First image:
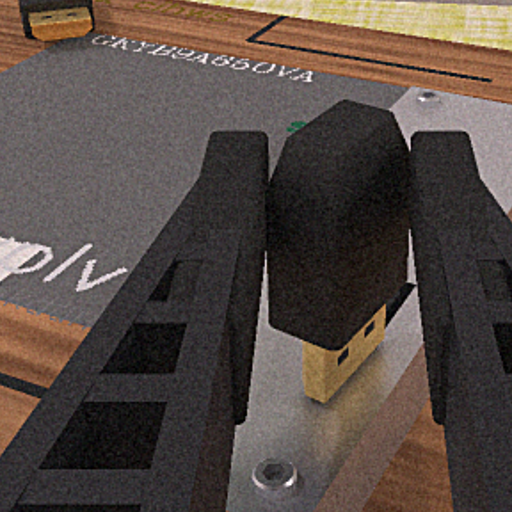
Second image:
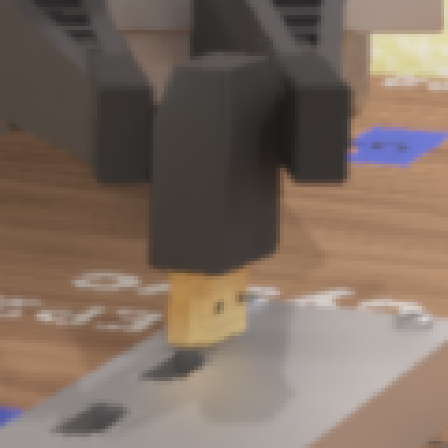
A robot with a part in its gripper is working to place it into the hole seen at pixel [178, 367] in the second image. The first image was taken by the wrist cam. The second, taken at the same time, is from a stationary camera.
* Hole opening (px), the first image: (379, 308)
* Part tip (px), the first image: (340, 364)
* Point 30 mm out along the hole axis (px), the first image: (382, 102)
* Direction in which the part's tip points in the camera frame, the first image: [0.00, 0.90, 0.43]
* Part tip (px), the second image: (210, 336)
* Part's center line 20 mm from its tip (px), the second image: (217, 167)
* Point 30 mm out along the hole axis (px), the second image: (189, 106)
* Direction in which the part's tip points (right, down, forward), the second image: [0.00, 0.96, 0.27]
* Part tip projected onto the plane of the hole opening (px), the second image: (210, 342)
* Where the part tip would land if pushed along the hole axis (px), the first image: (340, 369)
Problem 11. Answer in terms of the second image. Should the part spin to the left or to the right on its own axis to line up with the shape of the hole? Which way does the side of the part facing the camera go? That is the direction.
Right
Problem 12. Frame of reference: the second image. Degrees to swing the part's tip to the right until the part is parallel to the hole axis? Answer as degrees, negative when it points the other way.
-0.5
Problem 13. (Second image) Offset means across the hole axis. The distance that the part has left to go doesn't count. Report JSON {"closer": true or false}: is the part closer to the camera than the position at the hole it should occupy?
{"closer": false}
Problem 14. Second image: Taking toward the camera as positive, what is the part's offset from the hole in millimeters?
-12.9 mm
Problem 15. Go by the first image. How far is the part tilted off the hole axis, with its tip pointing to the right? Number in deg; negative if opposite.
-0.5
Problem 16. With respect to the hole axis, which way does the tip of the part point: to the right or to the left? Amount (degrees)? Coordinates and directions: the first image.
0.5° left
